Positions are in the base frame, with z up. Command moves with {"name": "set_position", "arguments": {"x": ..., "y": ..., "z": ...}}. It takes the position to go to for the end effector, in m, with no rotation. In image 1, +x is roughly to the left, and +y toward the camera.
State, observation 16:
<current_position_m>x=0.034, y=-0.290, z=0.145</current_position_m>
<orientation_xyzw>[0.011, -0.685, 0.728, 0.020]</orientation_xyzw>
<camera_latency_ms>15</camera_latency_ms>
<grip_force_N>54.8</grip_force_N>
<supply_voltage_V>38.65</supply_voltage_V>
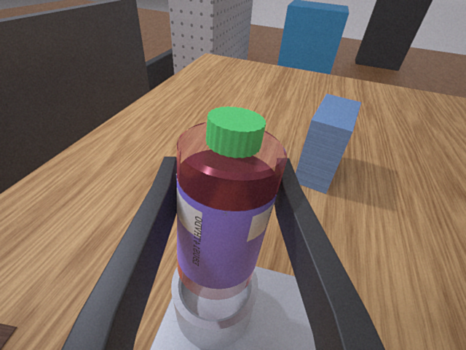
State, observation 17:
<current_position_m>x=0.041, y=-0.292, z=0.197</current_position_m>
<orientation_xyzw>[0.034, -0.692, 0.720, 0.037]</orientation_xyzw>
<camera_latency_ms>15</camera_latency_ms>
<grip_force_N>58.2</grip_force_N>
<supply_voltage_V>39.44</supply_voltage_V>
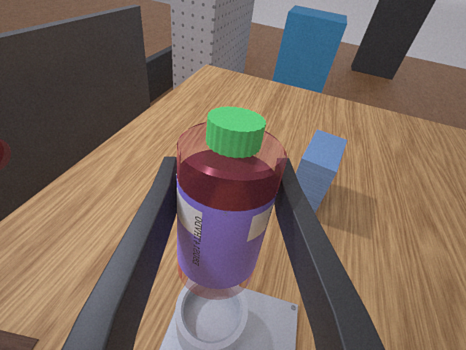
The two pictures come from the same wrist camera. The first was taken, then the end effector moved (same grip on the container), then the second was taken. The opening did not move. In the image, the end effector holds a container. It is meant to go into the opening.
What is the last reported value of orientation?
[0.034, -0.692, 0.720, 0.037]
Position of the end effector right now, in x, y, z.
x=0.041, y=-0.292, z=0.197
